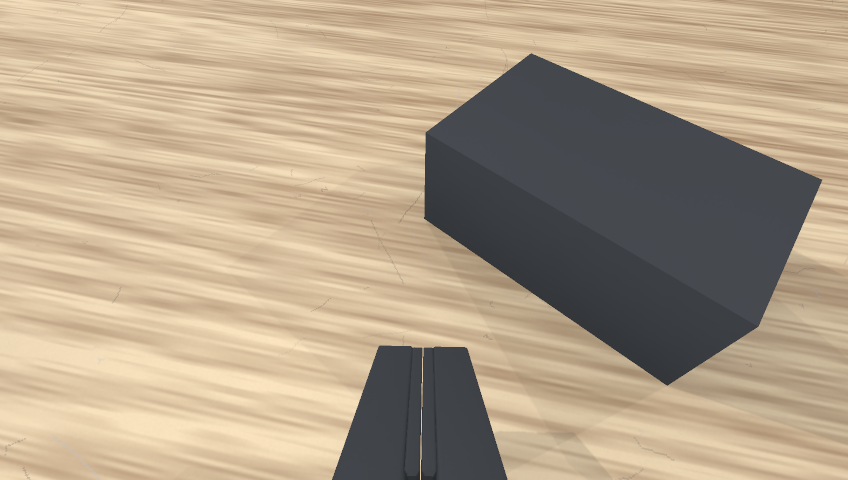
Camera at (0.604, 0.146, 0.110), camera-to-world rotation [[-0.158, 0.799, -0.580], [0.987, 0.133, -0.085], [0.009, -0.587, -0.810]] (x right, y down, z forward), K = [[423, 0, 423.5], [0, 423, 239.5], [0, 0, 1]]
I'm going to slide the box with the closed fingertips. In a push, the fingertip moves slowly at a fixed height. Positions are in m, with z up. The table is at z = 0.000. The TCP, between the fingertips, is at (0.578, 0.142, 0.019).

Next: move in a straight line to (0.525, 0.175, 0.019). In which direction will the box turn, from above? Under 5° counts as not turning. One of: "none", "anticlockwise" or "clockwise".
none

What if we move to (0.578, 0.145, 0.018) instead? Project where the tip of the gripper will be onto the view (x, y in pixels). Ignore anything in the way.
(436, 397)

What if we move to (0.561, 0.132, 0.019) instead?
(393, 316)
